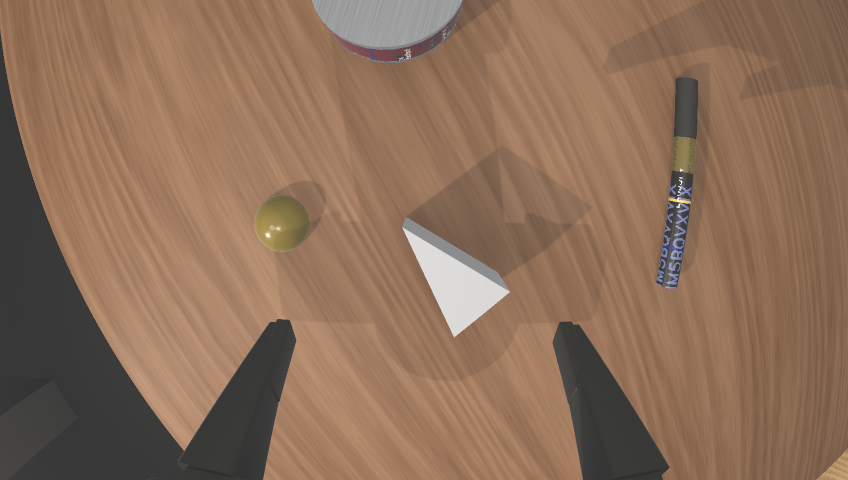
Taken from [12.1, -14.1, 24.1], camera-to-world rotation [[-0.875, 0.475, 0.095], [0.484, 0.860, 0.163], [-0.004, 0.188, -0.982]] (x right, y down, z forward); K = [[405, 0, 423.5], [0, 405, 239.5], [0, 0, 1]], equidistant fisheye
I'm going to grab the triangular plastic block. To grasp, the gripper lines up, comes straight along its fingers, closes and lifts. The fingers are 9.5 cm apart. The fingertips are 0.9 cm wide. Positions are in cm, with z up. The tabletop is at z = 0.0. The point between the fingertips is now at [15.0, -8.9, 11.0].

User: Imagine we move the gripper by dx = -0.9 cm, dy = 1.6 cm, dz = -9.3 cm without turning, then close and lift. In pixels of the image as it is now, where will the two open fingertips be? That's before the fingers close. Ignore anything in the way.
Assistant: [371, 282] and [532, 283]

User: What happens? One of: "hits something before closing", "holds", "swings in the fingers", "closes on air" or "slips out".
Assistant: holds

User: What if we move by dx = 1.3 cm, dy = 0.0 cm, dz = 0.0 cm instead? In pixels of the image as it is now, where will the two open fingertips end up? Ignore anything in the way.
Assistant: [268, 343] and [524, 348]

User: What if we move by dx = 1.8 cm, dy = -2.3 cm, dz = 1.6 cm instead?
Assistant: [203, 312] and [490, 322]

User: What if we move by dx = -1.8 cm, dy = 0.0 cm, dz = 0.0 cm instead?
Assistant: [334, 308] and [598, 307]

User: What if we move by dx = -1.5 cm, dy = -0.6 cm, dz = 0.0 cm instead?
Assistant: [316, 298] and [583, 298]

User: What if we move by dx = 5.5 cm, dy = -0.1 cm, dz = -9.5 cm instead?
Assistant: [270, 303] and [422, 308]

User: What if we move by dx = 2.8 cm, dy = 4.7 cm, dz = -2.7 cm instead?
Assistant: [321, 410] and [521, 412]

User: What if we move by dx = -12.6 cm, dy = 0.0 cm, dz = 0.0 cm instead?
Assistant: [607, 160] and [783, 179]

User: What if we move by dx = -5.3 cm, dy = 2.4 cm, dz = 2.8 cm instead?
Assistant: [461, 356] and [727, 337]
